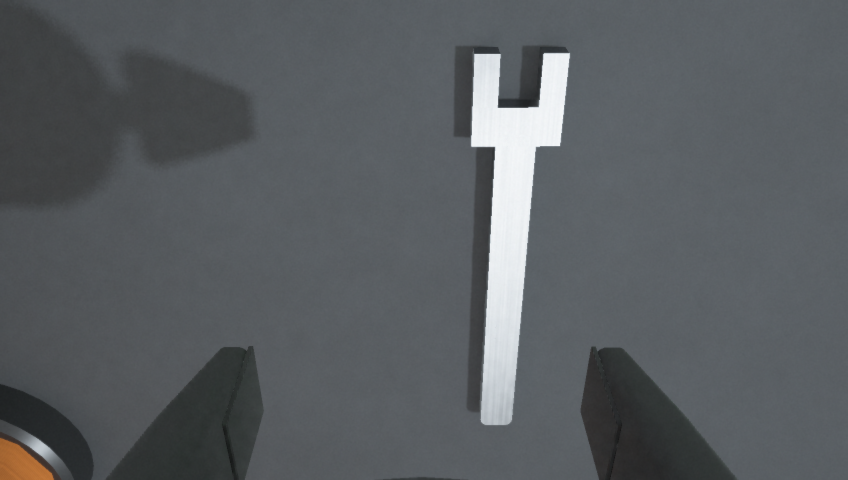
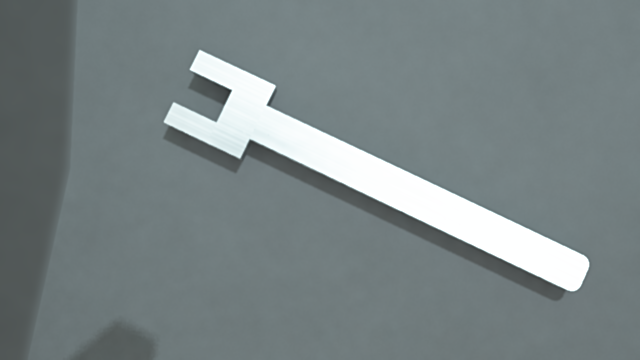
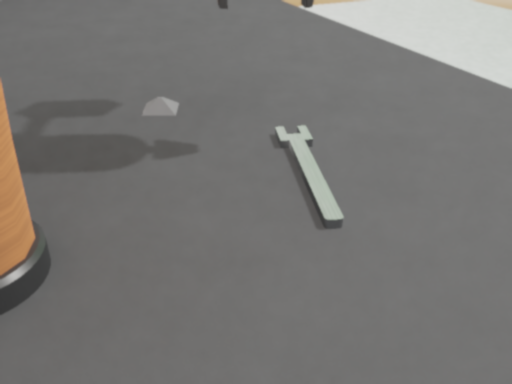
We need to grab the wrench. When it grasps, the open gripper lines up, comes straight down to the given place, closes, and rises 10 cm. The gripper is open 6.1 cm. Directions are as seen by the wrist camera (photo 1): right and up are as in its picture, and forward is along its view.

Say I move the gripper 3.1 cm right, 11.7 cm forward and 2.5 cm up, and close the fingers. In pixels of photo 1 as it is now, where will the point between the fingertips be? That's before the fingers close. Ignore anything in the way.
(509, 243)

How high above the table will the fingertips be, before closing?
1.2 cm

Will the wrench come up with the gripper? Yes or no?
No

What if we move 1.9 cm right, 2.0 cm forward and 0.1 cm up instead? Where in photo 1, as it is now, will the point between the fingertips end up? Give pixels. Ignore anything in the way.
(510, 355)

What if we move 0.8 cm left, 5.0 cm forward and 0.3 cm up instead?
(392, 328)

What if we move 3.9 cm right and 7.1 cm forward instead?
(556, 328)

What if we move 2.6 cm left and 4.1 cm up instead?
(284, 160)

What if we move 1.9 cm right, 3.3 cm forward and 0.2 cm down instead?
(501, 358)

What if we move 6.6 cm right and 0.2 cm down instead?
(775, 391)

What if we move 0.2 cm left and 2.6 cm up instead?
(413, 239)

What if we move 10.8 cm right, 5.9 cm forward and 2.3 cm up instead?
(813, 249)
